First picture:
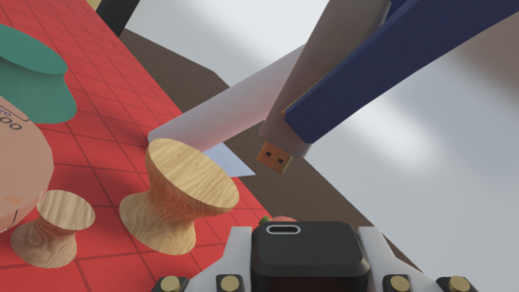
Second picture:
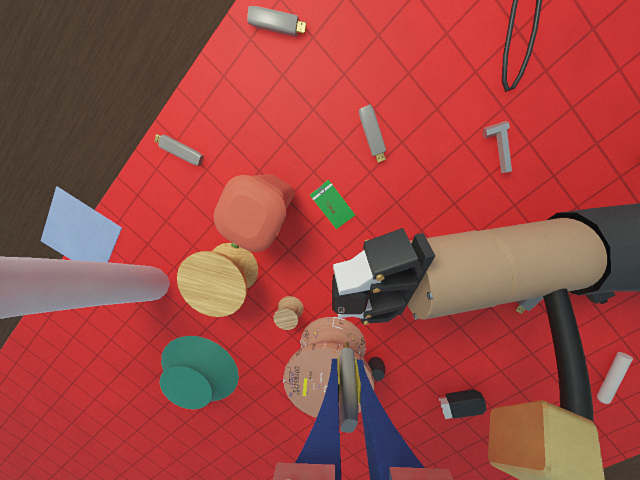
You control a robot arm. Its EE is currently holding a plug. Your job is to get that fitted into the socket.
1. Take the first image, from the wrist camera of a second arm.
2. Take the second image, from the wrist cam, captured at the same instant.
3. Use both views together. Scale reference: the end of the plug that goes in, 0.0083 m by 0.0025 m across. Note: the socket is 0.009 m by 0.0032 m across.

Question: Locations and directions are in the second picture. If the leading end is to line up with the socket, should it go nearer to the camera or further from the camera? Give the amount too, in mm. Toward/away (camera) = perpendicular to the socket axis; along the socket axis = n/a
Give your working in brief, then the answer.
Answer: The second picture: leading end at (345, 345), socket at (341, 310)
The first picture: leading end at (269, 166), socket at (283, 229)
Let g be the gap along the axis, d the offset away from the second picture's camera, and s the offset to the right in the second picture
s ≈ 3.0 mm
In the second picture it looks 22.7 mm out along the axis: 0.92 g + 0.38 d = 22.7
In the first picture it looks -4.2 mm across the axis (right is positive): -0.99 d + 0.11 s = -4.2
Solving: g = 22.8 mm, d = 4.6 mm
Final answer: 4.6 mm nearer
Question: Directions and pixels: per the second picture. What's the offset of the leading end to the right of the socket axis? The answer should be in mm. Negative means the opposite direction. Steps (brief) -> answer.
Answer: Leading end at (345, 345), socket at (341, 310)
Gap along the axis ≈ 22.7 mm
Pushed straight in, it lands at (345, 312)
Its miss has a component of 4.2 px to the right
Scale that way ≈ 1.42 px/mm
Offset = 4.2 / 1.42 = 3.0 mm
Final answer: +3.0
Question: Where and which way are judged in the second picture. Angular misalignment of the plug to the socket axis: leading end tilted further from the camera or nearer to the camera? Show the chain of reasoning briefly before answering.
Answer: If it were straight, the plug would be seen about 75° from end-on
It's seen about 48° from end-on
Its rear end leans 75 - 48 = 27° nearer to the camera, so its leading end points further from the camera
Final answer: further
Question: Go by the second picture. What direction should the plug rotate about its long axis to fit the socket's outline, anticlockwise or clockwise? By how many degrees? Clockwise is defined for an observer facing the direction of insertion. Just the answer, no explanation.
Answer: 13° anticlockwise
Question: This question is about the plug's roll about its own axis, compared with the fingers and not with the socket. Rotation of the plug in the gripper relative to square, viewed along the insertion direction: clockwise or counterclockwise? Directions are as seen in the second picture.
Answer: Clockwise
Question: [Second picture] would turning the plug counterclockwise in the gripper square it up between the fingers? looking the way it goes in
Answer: yes
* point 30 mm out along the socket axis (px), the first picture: (286, 136)
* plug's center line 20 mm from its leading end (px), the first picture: (305, 101)
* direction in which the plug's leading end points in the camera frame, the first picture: [-0.45, 0.82, 0.35]
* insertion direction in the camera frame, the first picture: [0.00, 0.92, 0.38]
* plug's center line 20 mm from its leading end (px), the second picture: (346, 373)
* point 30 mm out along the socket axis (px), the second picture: (341, 355)
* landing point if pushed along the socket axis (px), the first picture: (268, 235)
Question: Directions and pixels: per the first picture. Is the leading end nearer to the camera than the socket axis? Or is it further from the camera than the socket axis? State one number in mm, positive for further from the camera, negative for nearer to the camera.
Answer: -3.4
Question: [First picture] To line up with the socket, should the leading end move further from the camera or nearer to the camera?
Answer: further
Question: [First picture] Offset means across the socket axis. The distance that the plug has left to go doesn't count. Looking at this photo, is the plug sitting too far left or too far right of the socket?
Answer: It's sitting too far left.
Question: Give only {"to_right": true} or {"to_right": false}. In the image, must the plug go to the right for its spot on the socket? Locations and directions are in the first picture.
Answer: {"to_right": true}
